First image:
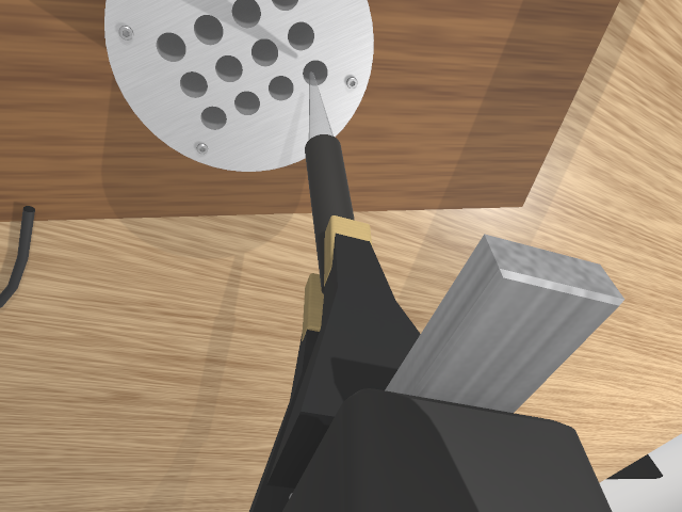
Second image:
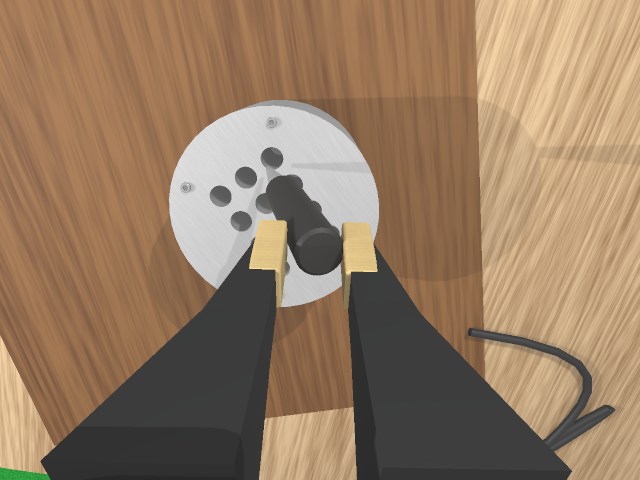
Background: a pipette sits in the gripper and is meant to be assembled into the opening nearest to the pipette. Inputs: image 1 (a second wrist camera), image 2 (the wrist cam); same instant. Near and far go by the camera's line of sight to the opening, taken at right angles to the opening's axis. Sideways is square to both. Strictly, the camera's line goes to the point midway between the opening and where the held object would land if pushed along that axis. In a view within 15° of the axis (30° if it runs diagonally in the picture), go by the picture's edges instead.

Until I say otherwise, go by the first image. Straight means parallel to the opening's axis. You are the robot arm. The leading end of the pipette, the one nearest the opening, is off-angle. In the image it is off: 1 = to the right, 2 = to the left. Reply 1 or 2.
1
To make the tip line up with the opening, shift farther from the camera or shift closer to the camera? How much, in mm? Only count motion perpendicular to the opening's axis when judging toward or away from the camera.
farther, 3 mm
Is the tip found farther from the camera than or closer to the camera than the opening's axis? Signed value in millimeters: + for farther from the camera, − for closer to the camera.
-3
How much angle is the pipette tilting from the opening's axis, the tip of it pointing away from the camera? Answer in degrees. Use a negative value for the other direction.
-10
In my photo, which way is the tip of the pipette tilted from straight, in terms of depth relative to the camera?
Toward the camera
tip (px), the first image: (311, 74)
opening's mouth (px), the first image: (315, 73)
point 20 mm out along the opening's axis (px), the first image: (323, 91)
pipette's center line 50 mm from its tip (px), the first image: (323, 155)
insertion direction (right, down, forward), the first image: [-0.21, -0.66, 0.72]
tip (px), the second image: (267, 167)
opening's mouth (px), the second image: (271, 158)
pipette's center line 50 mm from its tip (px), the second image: (284, 194)
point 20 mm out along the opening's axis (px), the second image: (267, 166)
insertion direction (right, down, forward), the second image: [0.00, -0.35, 0.94]
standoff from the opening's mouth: 7 mm
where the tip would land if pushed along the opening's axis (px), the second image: (269, 165)
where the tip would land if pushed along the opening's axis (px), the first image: (308, 68)
